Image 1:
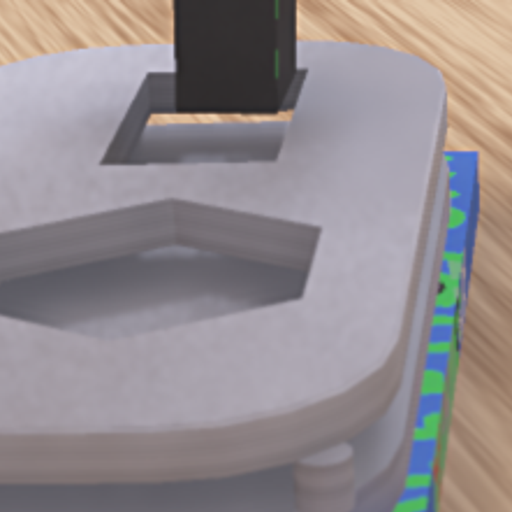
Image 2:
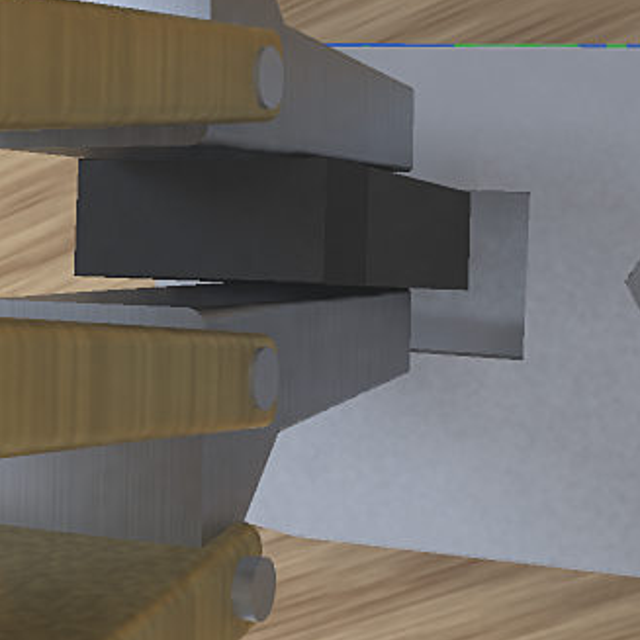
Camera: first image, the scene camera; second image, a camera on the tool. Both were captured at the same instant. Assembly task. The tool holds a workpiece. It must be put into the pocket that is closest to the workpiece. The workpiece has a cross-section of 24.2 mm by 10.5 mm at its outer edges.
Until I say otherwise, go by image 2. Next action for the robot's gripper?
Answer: Swing the workpiece's tail end 7 degrees to the right and 3 degrees toward the bottom of the picture, pivoting on its tip. Move the workpiece 3.2 mm toward the bottom of the picture. Then guide it straight in.
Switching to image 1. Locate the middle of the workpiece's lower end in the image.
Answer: (238, 92)
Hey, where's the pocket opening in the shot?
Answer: (208, 114)
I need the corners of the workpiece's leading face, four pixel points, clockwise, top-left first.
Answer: (202, 71), (296, 72), (277, 115), (175, 113)
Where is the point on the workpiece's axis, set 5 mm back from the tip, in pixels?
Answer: (237, 44)
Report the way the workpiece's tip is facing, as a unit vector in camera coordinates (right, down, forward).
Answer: [0.00, 0.92, 0.40]
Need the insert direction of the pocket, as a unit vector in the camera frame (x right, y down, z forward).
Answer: [0.05, 0.87, 0.49]
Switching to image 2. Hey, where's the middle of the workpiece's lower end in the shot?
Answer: (364, 239)
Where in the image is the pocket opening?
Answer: (382, 268)
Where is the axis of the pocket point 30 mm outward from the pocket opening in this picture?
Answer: (308, 276)
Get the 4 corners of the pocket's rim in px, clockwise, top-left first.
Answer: (250, 182), (530, 192), (523, 360), (244, 340)
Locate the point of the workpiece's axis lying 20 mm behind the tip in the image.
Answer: (293, 230)
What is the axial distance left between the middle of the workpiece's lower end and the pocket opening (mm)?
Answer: 1.8
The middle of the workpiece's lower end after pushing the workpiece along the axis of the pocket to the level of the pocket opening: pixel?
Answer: (368, 239)
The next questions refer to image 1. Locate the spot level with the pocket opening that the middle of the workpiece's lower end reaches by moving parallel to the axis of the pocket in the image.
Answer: (239, 108)
